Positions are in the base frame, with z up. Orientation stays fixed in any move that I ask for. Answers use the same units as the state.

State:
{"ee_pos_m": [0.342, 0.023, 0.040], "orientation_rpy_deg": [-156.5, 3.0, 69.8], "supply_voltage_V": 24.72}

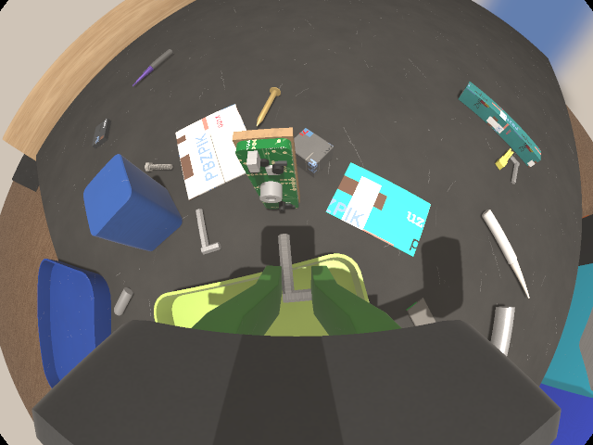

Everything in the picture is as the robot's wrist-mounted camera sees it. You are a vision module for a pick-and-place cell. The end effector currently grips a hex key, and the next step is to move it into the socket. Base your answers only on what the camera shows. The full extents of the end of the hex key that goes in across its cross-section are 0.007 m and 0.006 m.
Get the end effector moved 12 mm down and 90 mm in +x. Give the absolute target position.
[0.432, 0.023, 0.028]
